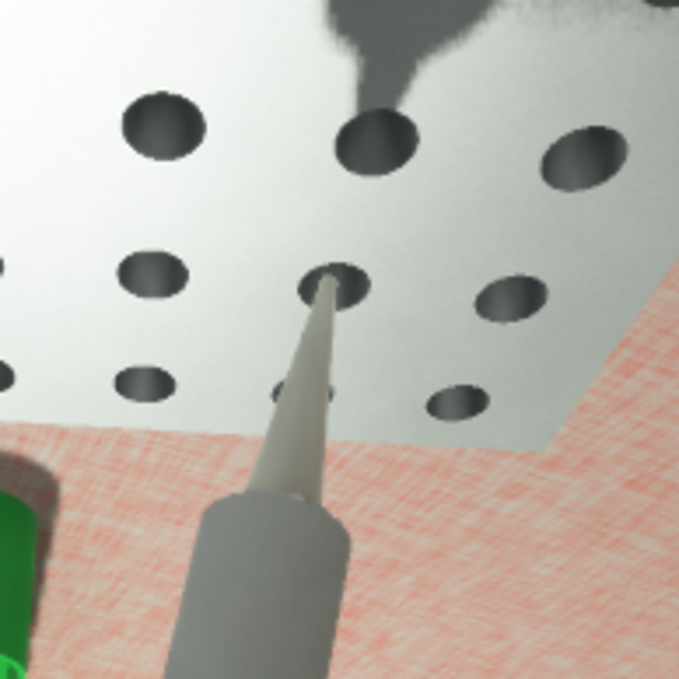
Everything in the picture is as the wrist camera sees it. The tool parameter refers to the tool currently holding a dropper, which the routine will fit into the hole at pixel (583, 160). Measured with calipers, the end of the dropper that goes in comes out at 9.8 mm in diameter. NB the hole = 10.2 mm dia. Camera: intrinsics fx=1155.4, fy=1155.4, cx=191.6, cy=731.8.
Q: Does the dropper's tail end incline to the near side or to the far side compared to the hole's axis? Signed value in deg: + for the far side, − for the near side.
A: -6

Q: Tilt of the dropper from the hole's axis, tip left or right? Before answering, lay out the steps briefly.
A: Tip at (329, 280)
50 mm back along its center line: (254, 636)
If it were straight, that would be at (339, 655)
The difference has a component of 77.3 px left
At about 9.07 px/mm, that's 77.3 / 9.07 = 8.5 mm
Its tail end leans asin(8.5 / 50) = 10° that way, so its tip points right
So: Right
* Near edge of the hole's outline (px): (585, 127)
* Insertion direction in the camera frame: [0.01, -0.95, 0.31]
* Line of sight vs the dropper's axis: 47°
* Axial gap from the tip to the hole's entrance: 12.7 mm
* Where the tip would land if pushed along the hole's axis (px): (327, 198)
